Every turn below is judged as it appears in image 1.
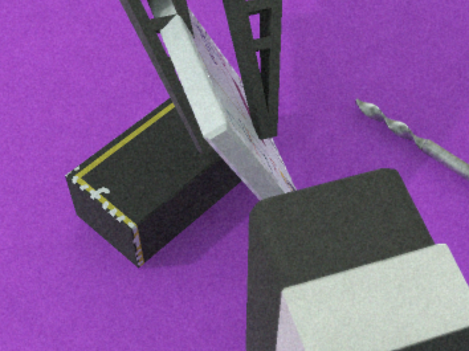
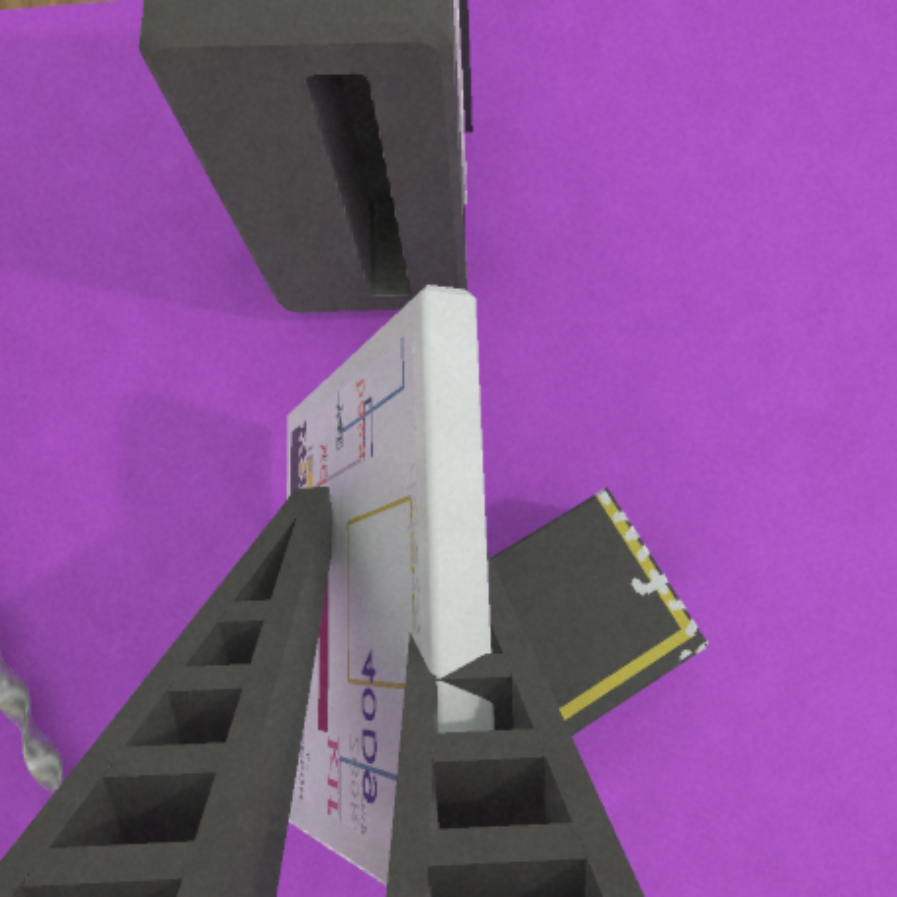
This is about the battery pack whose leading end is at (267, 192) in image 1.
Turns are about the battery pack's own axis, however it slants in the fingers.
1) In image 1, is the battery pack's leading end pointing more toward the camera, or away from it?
Toward
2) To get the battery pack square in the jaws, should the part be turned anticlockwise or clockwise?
Clockwise
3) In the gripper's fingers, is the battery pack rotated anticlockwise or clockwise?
Anticlockwise
